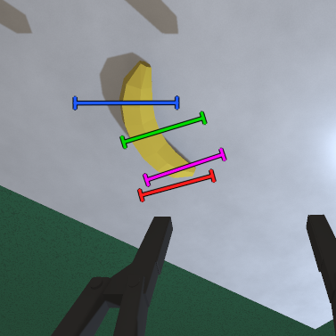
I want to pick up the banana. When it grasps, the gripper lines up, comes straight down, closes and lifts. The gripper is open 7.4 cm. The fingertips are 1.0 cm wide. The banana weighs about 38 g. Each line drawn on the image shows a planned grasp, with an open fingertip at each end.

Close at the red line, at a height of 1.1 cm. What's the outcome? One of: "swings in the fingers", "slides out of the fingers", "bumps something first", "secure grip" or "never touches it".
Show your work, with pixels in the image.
Open fingertips: (141, 195) and (212, 175)
Way in: clear.
Between the pads: nothing. They close 0.2 cm to the side of it.
Answer: never touches it
